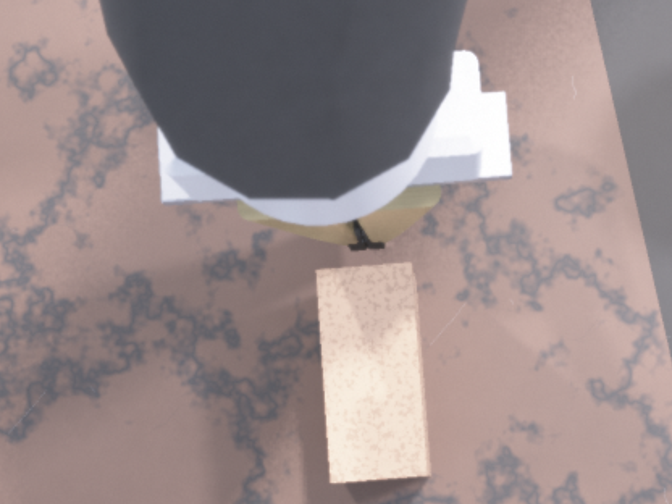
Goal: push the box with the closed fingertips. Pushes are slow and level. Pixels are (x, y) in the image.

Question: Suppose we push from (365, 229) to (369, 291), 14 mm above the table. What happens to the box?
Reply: It slides along with almost no turn.
